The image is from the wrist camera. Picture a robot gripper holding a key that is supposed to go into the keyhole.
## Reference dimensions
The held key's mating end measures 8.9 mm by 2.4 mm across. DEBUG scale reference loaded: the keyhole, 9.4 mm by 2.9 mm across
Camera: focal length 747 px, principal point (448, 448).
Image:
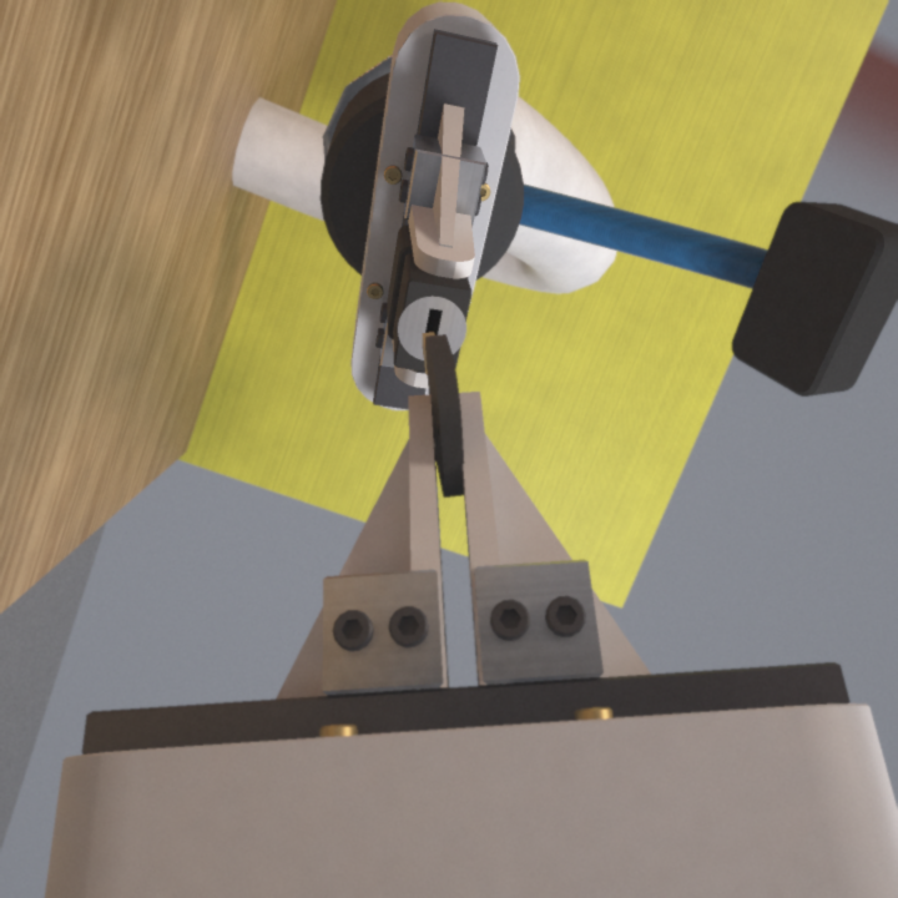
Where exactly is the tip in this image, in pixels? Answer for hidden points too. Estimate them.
(428, 347)
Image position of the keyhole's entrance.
(432, 329)
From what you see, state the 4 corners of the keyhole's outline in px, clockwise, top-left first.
(429, 308), (442, 310), (434, 350), (422, 348)
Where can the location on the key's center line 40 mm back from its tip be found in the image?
(450, 439)
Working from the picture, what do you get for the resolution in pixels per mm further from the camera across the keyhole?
4.3
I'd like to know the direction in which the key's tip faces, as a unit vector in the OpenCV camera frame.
[-0.11, -0.49, 0.86]
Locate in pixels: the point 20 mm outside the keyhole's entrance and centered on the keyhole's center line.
(437, 367)
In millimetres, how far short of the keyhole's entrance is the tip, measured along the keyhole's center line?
6.9 mm
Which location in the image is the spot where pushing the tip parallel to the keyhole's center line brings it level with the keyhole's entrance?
(426, 335)
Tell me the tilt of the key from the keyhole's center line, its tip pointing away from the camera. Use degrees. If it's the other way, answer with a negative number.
0
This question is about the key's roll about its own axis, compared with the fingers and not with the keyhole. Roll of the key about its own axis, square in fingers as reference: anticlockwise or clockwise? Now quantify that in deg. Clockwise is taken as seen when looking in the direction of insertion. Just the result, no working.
0°
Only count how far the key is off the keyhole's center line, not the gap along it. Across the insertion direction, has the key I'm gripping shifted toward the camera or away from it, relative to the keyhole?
It has shifted away from the camera.
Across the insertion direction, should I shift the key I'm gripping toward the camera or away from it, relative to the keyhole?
I should shift it toward the camera.
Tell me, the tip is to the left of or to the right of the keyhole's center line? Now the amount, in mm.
Left, 1.4 mm
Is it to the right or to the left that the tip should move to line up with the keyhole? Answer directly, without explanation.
Right
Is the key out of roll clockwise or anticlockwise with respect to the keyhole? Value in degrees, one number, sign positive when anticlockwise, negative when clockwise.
14
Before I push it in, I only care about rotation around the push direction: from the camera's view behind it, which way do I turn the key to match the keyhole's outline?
Clockwise
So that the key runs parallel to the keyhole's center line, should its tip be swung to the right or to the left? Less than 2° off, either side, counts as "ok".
Right
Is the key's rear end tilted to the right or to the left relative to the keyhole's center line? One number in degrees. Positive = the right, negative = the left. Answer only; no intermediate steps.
2
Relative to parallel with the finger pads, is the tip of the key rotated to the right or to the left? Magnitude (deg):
Left, 5°
